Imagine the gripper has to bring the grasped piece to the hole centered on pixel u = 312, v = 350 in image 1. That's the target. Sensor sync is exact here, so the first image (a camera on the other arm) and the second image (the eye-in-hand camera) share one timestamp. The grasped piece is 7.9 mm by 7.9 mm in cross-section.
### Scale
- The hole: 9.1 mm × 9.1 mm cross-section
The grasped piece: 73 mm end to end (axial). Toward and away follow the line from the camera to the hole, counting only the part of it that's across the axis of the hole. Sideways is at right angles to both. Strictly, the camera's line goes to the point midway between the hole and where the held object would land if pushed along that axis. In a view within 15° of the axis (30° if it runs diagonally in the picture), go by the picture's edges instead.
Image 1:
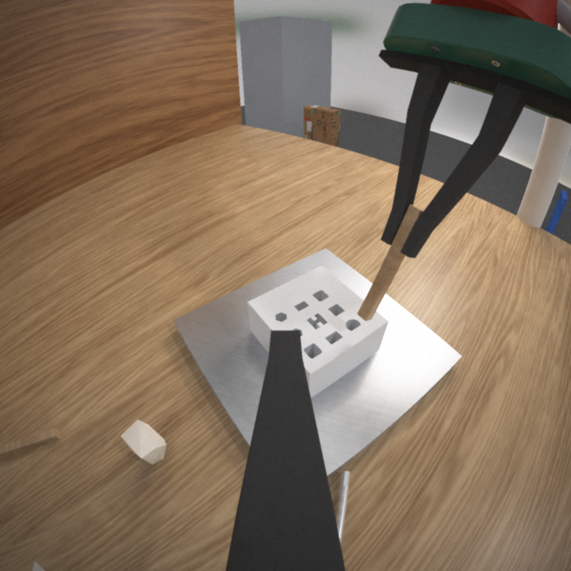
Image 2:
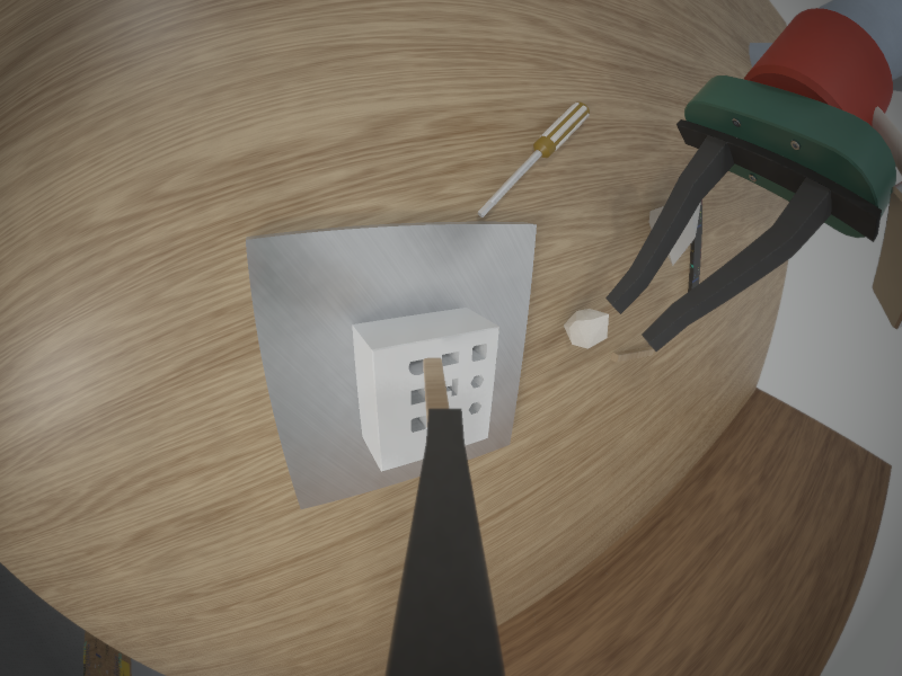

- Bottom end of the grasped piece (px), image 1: (364, 316)
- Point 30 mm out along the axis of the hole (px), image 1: (315, 319)
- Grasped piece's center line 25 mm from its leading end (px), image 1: (382, 282)
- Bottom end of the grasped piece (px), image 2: (432, 366)
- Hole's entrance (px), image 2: (479, 352)
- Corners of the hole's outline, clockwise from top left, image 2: (472, 346), (487, 343), (486, 358), (471, 362)
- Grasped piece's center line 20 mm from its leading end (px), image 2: (435, 390)
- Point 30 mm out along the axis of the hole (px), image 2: (515, 378)
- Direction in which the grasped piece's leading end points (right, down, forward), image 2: [-0.08, -0.39, 0.92]
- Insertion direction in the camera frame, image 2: [-0.47, -0.36, 0.81]
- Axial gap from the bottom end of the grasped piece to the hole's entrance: 15 mm
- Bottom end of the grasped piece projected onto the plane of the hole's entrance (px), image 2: (418, 352)
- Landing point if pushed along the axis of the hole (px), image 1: (360, 331)
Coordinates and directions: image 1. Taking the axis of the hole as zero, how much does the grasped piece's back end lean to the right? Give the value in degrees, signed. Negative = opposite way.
+15
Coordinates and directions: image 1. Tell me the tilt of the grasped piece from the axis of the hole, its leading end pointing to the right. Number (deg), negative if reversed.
-15
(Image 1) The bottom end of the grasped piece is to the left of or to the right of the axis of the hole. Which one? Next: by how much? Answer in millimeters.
28 mm right
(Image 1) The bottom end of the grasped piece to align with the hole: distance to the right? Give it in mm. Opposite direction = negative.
-28
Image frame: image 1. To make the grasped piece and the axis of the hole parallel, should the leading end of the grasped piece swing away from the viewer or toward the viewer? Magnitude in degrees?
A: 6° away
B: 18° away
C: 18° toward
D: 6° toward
B
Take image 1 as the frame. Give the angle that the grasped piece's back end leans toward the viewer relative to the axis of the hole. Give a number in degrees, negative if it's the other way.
-18
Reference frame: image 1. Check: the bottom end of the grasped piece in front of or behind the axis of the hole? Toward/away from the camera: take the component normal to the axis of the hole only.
Behind
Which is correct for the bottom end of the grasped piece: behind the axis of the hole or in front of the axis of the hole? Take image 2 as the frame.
In front
